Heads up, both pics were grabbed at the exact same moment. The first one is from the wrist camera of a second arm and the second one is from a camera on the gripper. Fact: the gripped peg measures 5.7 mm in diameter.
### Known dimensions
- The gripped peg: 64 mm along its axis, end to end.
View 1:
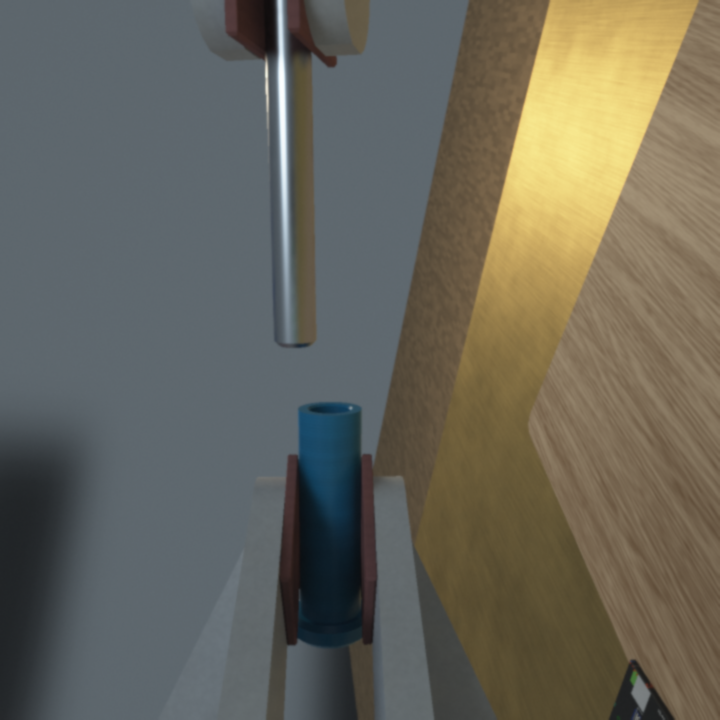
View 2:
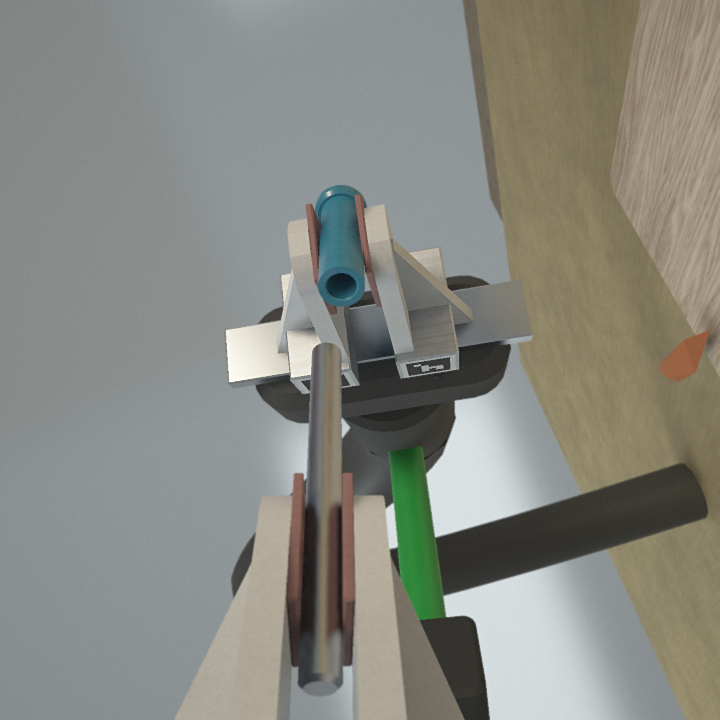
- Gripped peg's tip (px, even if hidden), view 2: [326, 351]
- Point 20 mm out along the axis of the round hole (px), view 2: [341, 348]
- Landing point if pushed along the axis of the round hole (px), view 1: [296, 420]
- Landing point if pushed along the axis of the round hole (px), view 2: [327, 320]
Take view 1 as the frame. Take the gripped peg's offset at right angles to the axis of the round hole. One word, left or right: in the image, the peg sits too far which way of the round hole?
left
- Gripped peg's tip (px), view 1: [295, 345]
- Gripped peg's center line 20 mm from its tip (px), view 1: [291, 192]
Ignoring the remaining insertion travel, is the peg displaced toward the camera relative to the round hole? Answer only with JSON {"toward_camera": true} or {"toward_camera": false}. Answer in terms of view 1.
{"toward_camera": true}
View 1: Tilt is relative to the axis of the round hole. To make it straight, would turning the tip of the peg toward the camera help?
Yes
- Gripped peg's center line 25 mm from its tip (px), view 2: [324, 448]
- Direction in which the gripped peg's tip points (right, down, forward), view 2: [-0.02, -0.66, 0.75]
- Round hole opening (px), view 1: [330, 408]
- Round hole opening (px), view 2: [341, 286]
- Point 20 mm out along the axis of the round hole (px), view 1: [329, 272]
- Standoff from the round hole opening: 10.4 mm
